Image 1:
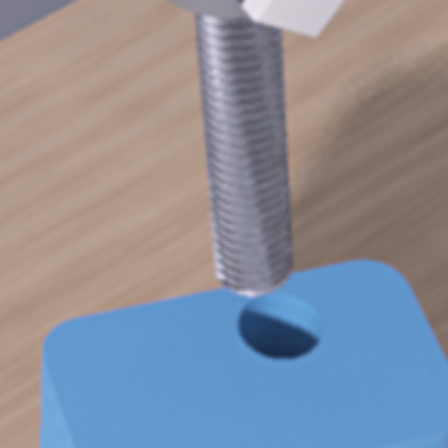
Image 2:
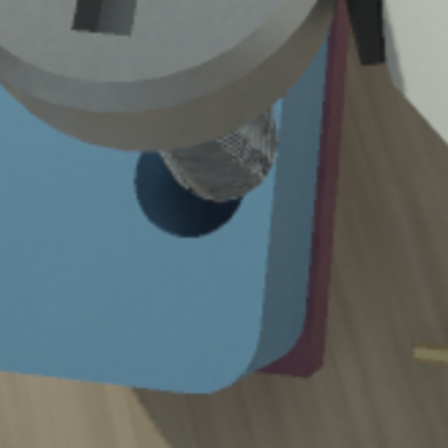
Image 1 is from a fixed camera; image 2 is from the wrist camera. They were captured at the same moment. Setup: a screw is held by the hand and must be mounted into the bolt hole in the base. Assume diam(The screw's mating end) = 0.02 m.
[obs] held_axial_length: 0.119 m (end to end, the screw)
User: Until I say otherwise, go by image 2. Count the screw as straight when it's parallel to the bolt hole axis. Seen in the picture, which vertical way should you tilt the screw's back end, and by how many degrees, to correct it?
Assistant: Down, 5°
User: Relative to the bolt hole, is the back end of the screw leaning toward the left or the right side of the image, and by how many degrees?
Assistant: Toward the right side, 6 degrees
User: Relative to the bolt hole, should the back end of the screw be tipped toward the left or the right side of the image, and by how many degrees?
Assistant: Toward the left side, 6 degrees
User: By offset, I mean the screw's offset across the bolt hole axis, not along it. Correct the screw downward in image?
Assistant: Yes
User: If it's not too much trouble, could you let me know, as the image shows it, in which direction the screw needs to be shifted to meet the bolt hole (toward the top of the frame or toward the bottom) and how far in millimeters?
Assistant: Toward the bottom of the frame, 4 mm
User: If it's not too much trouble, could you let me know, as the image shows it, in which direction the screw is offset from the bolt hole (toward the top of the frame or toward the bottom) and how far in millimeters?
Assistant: Toward the top of the frame, 4 mm
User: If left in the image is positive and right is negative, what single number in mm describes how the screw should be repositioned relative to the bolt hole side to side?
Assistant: +8 mm
